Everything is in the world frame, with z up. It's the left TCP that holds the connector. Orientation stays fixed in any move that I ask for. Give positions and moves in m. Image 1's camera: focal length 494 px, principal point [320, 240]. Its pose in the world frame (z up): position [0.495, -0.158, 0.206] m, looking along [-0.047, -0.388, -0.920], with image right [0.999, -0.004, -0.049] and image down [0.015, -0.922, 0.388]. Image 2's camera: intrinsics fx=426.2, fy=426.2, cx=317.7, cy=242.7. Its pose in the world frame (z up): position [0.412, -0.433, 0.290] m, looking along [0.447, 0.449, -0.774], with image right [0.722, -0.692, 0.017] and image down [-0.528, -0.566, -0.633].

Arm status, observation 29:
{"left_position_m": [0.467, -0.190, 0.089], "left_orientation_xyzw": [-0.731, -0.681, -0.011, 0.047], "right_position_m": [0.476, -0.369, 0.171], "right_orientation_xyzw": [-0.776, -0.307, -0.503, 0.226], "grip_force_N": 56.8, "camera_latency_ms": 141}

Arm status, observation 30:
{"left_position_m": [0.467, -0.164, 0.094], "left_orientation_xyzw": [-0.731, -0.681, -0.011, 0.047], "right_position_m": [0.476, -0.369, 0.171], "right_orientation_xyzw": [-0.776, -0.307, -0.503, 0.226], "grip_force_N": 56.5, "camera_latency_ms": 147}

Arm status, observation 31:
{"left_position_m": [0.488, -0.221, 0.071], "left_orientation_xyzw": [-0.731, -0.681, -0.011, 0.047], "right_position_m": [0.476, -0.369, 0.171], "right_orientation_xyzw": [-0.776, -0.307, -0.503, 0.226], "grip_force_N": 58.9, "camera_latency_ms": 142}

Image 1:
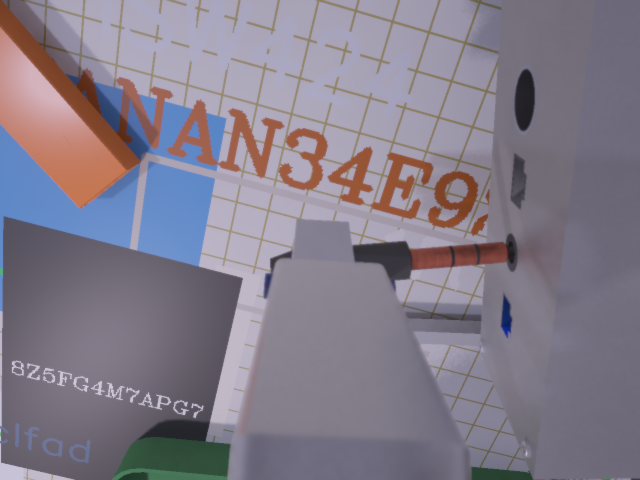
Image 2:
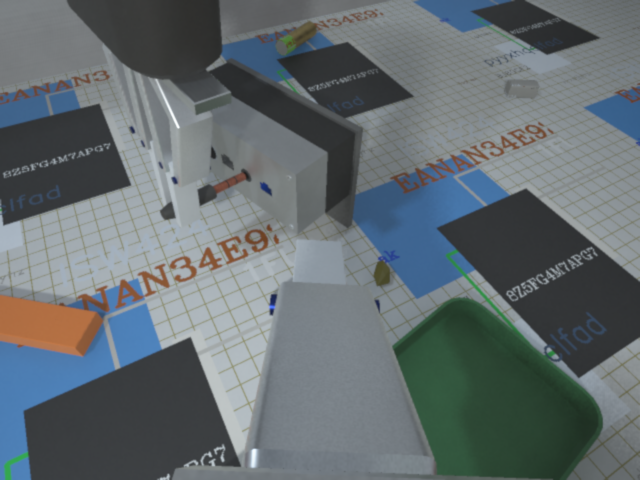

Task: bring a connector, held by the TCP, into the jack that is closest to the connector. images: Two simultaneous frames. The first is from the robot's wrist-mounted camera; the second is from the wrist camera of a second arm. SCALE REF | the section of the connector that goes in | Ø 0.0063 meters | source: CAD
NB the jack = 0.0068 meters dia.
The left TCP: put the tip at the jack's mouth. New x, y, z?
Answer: [0.490, -0.221, 0.071]
